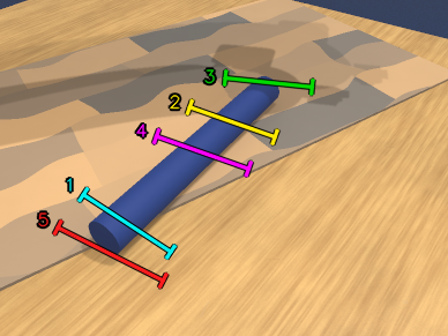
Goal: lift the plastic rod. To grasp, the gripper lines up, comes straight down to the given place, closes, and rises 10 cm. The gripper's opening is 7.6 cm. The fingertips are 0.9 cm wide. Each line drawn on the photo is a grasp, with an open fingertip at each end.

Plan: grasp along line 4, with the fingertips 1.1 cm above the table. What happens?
It's held firmly, and lifts cleanly.
